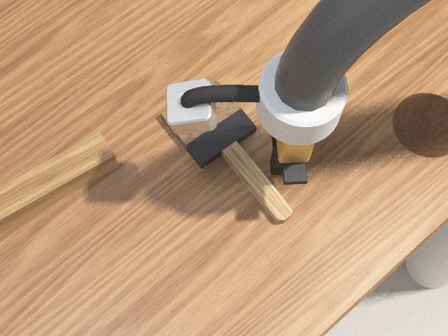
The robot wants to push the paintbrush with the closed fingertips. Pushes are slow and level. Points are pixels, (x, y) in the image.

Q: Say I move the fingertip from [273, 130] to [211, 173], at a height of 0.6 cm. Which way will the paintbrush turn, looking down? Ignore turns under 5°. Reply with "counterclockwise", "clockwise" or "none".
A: clockwise
